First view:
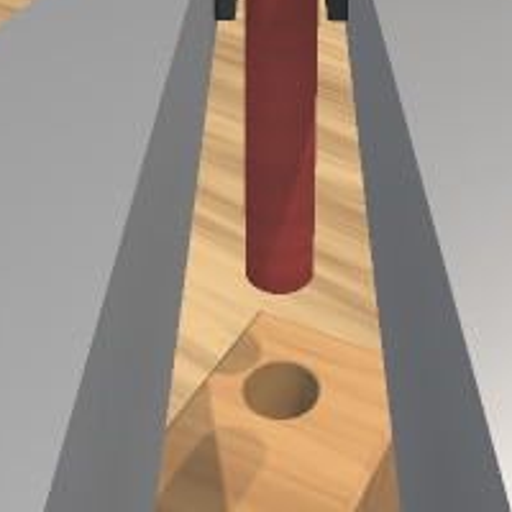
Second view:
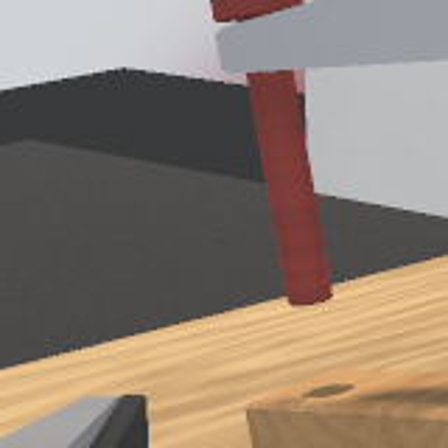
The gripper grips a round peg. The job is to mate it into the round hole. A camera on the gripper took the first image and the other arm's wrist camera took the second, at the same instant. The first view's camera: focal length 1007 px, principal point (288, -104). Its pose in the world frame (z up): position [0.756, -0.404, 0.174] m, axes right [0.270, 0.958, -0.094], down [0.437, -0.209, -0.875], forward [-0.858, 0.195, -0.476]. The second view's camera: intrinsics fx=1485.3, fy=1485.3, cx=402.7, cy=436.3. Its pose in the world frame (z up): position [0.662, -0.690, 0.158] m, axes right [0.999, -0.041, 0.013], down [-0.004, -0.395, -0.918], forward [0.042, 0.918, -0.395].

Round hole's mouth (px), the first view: (280, 388)
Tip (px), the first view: (279, 274)
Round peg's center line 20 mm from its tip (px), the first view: (280, 149)
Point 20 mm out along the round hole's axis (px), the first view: (281, 273)
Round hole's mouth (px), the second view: (327, 390)
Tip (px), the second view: (310, 301)
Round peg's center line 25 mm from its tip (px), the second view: (289, 184)
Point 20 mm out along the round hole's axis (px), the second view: (311, 299)
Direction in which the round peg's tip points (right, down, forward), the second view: [0.16, 0.95, 0.25]
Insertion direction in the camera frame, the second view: [0.16, 0.95, 0.25]
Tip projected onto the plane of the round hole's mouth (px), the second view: (326, 390)
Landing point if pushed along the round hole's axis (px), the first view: (278, 387)
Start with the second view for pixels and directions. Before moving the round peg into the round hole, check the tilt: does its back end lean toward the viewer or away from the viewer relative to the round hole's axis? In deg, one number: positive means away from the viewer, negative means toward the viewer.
0.0
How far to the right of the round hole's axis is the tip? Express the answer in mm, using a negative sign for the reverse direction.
-0.3
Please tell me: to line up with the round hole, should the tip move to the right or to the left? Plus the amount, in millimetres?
0.3 mm right
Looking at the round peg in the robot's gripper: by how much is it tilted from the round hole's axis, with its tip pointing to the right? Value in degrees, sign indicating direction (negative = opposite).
0.0
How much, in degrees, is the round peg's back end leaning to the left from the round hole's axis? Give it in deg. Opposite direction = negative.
0.0
